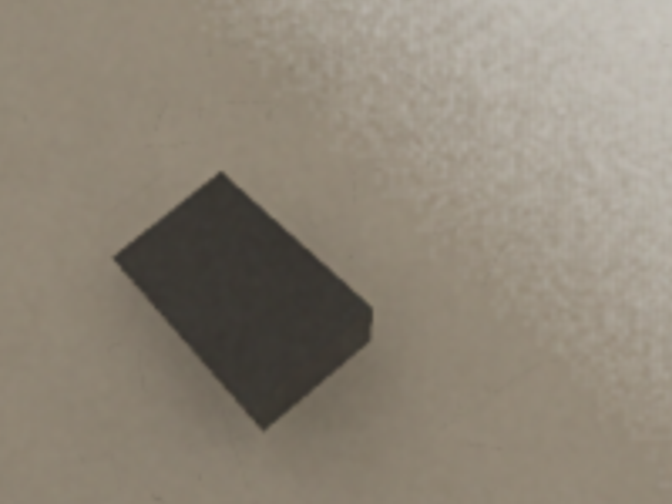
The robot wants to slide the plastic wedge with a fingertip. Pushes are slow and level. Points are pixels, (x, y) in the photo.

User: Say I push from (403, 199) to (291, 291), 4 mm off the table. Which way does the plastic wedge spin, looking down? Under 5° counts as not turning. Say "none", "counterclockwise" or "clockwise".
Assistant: none
